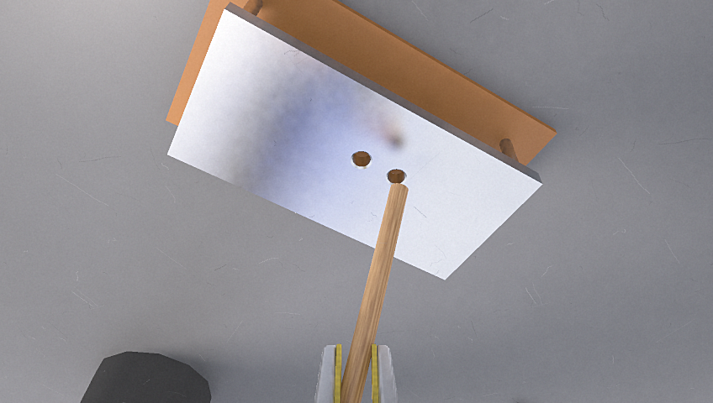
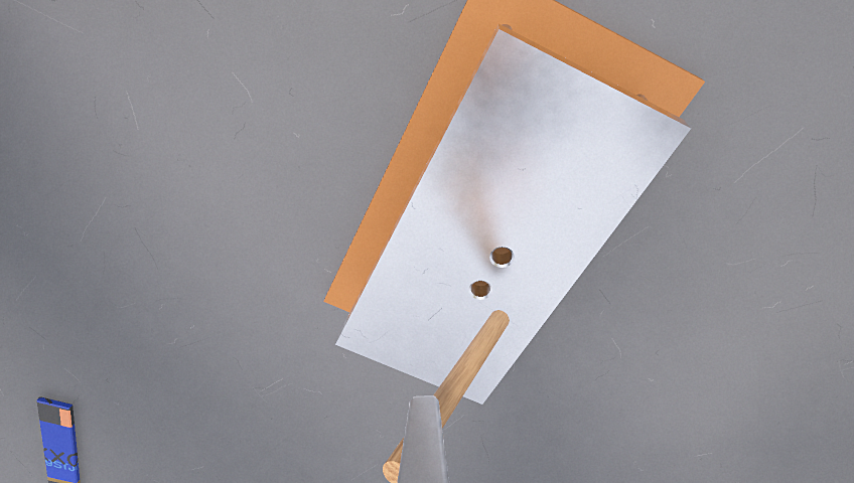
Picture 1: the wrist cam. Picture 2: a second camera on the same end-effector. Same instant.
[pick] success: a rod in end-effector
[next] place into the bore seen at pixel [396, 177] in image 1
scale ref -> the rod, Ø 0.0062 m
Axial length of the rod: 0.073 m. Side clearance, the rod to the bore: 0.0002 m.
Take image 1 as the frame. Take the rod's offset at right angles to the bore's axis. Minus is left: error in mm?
1.0 mm
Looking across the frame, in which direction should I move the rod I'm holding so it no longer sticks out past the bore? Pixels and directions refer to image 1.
To the left.
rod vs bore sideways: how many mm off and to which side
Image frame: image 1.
1.0 mm, right
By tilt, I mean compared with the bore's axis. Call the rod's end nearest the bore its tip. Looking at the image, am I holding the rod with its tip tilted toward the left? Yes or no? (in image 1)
No
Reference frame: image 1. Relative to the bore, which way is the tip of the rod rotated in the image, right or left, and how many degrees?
Right, 12.0 degrees
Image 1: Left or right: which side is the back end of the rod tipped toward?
Left
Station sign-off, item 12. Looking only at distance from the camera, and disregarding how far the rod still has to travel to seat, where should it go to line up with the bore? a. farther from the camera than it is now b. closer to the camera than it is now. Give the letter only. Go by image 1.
a
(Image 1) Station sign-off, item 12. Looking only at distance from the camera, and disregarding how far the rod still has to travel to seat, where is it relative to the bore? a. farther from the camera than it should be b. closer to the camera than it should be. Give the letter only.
b
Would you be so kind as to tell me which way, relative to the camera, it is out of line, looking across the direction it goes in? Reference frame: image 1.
Toward the camera
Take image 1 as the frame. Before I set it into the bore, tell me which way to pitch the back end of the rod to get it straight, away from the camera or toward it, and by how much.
Toward the camera by 17.3°
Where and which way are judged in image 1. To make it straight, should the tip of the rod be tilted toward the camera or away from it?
The tip should be tilted 17.3° away from the camera.
